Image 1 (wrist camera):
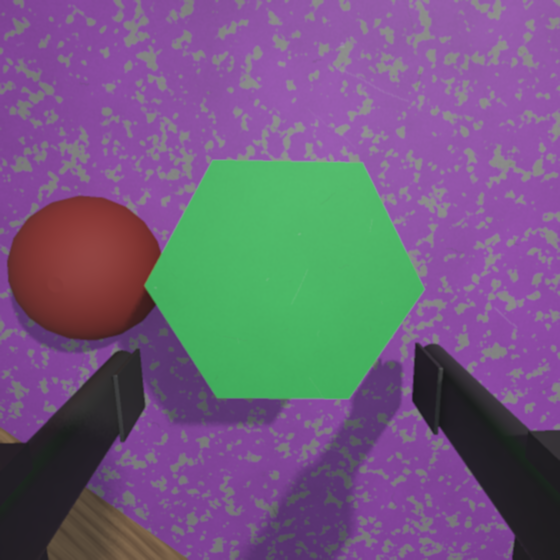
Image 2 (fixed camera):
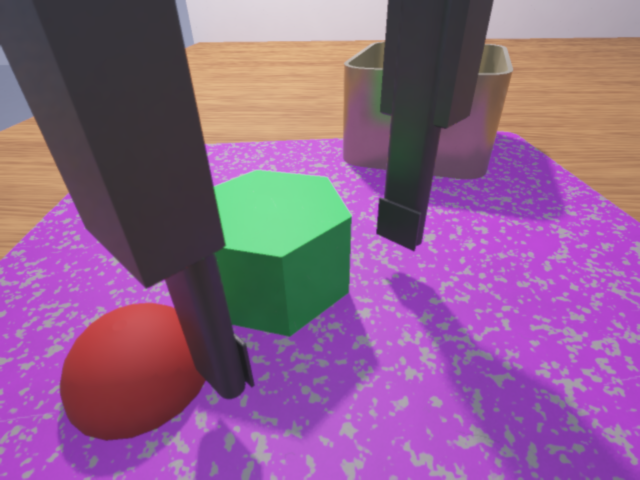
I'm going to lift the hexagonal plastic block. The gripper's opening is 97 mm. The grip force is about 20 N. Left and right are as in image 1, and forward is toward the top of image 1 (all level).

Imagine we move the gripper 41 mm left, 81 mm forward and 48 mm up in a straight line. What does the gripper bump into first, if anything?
The hexagonal plastic block
